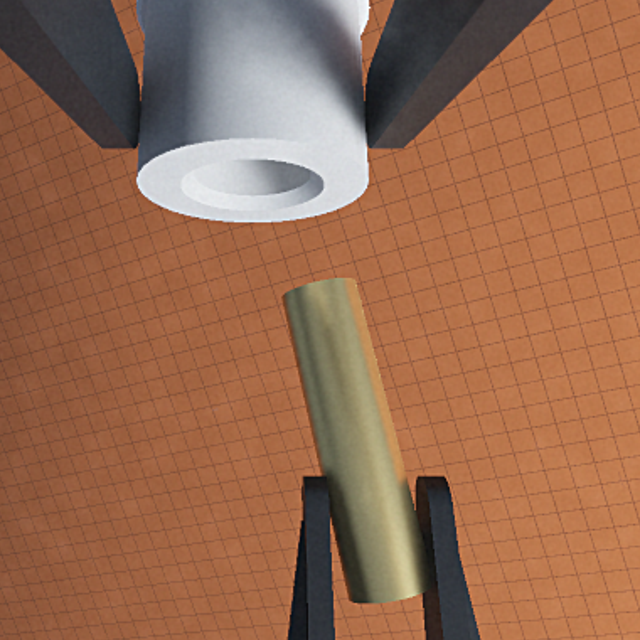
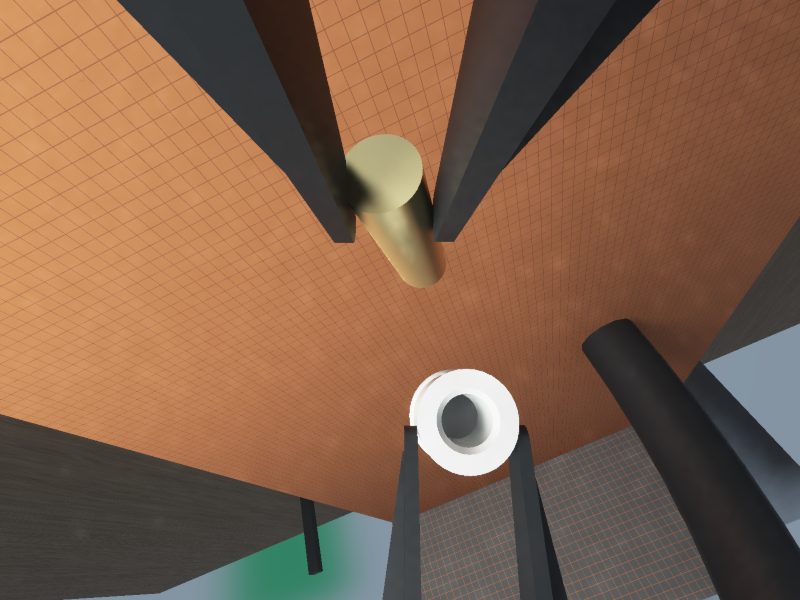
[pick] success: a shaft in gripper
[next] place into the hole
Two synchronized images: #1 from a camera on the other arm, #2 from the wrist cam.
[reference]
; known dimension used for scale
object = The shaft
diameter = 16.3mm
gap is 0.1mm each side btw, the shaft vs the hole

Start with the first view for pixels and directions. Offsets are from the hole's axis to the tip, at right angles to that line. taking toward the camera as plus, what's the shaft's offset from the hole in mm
-51.5 mm

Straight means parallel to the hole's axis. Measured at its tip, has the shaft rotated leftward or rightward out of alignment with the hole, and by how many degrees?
Leftward, 12°

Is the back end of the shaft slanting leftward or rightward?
It slants rightward.

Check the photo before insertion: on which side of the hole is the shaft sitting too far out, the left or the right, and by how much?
The right, 10.9 mm
